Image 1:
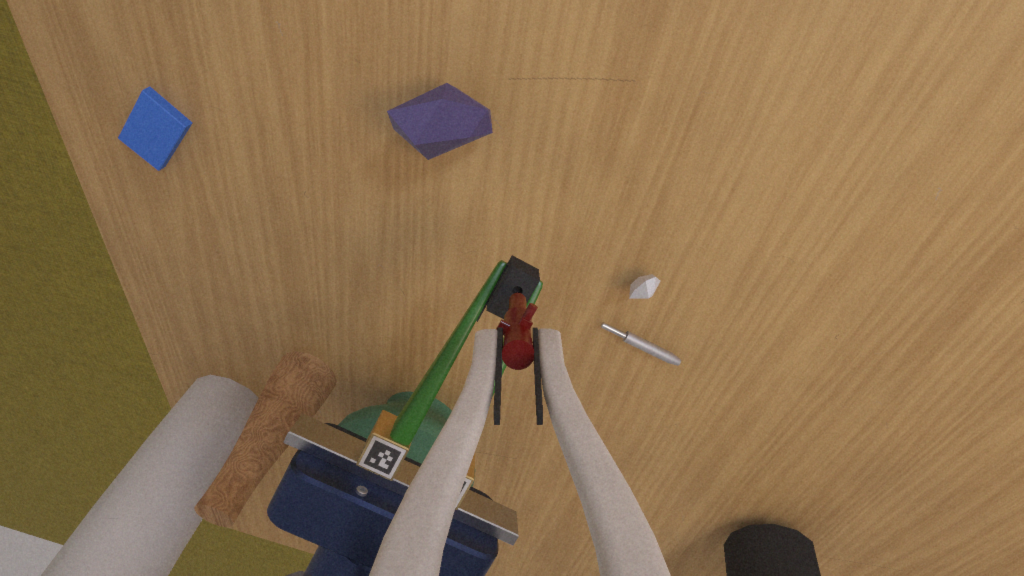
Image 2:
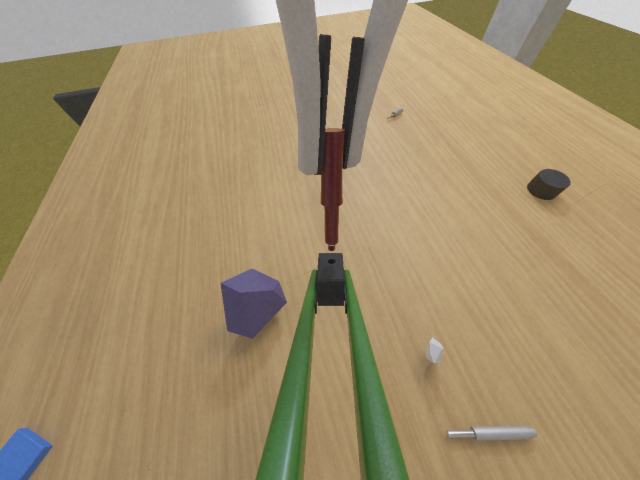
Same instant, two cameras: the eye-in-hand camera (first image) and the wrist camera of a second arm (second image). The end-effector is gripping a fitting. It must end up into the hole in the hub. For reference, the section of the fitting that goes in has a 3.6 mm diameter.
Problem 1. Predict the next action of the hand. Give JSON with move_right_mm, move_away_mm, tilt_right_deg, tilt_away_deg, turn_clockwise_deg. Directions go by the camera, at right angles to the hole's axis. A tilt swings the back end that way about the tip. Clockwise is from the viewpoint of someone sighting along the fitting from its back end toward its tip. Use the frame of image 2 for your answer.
{"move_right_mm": 0.0, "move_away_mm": -0.1, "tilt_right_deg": 0, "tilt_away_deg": 0, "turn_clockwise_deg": 0}
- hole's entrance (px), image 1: (517, 291)
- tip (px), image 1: (517, 297)
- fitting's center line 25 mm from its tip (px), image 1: (517, 320)
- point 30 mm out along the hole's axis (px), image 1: (517, 317)
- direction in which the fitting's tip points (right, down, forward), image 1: [0.01, -0.30, 0.95]
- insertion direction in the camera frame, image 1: [0.01, -0.30, 0.95]
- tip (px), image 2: (331, 249)
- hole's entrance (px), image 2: (331, 261)
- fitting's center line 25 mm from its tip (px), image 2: (331, 202)
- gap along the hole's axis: 8 mm
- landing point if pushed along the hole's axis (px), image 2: (331, 261)
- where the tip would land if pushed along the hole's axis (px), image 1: (517, 290)
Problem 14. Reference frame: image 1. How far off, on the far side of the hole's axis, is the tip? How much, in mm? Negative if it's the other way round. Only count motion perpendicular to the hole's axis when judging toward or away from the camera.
0
